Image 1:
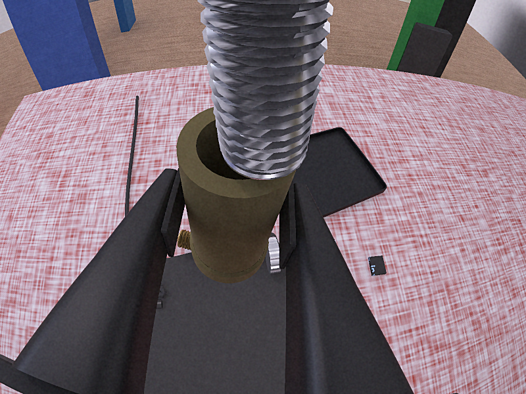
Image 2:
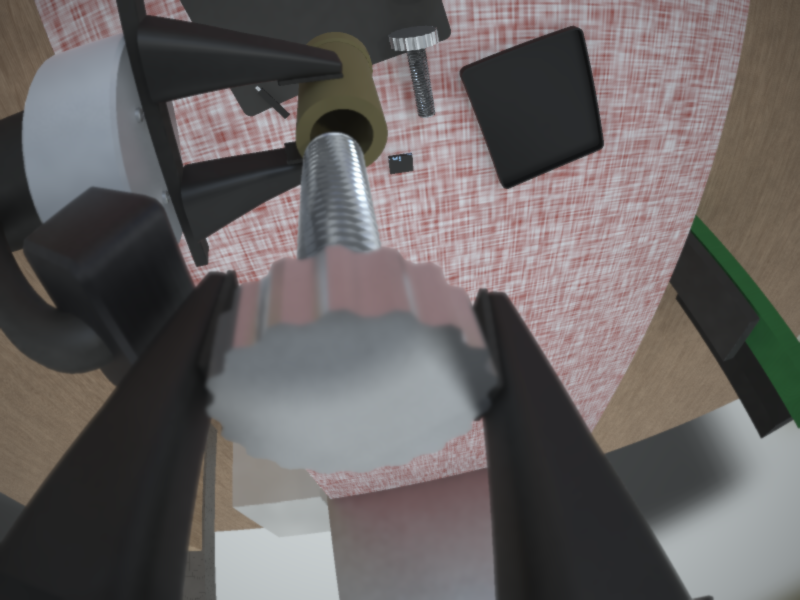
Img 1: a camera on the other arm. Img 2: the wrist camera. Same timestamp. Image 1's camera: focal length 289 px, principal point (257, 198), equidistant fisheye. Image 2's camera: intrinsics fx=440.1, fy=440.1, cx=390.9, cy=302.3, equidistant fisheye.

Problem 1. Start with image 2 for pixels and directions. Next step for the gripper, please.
Tilt the grasped screw's back end 7.3° away from the camera, pivoting on its tip. Shift the grasped screw 3.5 mm right and 5.5 mm toward the camera. Then slide it straight in.
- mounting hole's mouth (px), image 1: (238, 144)
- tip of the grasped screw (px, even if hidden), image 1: (263, 146)
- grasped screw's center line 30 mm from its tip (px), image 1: (265, 22)
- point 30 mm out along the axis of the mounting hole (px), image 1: (252, 32)
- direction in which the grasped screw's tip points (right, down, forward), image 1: [0.01, 0.51, 0.86]
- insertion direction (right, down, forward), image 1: [-0.12, 0.51, 0.85]
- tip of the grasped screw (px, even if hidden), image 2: (333, 158)
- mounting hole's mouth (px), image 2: (341, 136)
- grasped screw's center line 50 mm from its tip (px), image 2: (339, 248)
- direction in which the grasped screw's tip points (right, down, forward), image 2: [-0.14, -0.69, 0.71]
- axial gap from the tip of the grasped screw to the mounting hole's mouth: 4.1 mm
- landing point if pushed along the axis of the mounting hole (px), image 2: (332, 152)
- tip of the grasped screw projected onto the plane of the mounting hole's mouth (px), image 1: (261, 157)

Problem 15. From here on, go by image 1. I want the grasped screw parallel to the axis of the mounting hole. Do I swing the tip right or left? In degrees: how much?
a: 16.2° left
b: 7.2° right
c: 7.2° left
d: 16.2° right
c

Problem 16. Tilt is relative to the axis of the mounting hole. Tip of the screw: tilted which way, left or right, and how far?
7.2° to the right
